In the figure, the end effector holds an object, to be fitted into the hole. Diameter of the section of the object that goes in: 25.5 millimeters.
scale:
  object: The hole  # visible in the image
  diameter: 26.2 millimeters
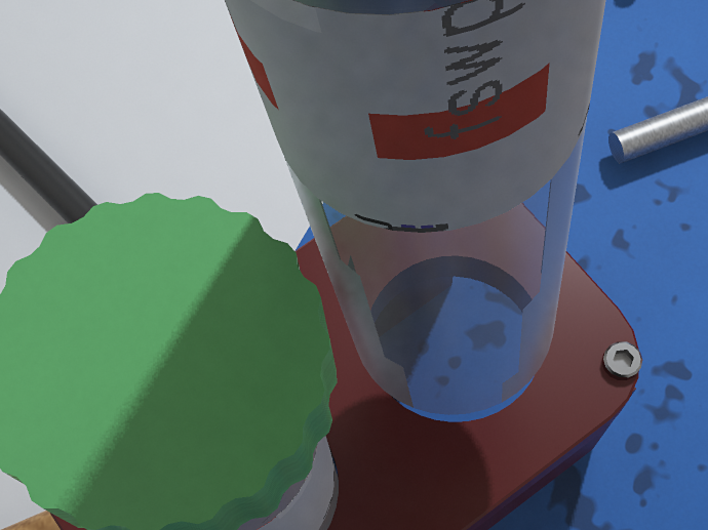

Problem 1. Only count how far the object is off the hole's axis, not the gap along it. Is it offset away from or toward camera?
Toward
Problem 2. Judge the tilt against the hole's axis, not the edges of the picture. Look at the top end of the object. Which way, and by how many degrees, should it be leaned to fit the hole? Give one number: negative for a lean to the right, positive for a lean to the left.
-5°
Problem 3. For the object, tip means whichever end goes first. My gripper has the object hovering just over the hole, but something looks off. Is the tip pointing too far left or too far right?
Too far right.
